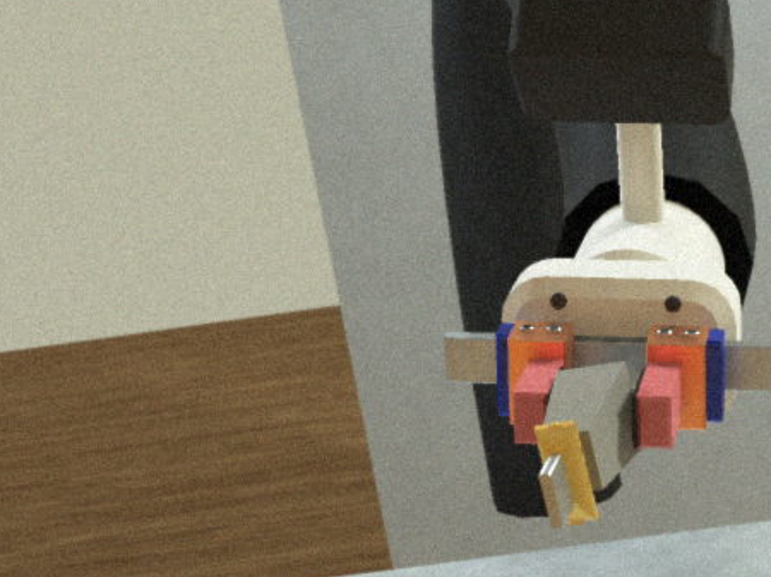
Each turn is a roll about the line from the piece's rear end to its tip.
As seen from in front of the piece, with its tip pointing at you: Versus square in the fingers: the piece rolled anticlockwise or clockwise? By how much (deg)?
12 degrees anticlockwise
